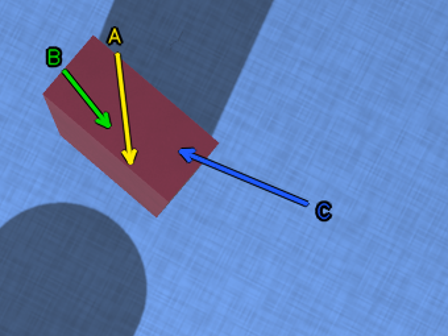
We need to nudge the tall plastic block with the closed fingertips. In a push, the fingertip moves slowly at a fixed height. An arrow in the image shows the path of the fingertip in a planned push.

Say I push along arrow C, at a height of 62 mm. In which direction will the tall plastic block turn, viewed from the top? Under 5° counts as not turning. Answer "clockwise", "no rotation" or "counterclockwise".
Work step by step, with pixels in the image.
The push goes from (306, 203) to (181, 151).
In the image, it goes mostly left.
The center of mass is at (129, 138). Projected to the push's height, it's at (129, 130).
The push's line passes through the center of mass.
Pushing left, through the center of mass, slides it with almost no turn.
Answer: no rotation
